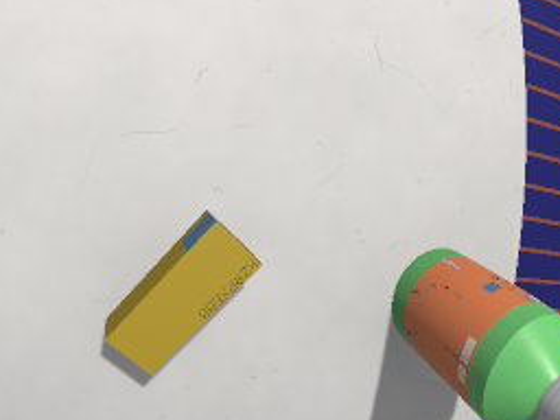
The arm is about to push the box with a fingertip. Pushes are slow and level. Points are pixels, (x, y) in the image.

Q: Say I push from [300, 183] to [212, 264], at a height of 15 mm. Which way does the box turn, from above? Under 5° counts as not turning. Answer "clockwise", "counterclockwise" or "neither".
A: neither
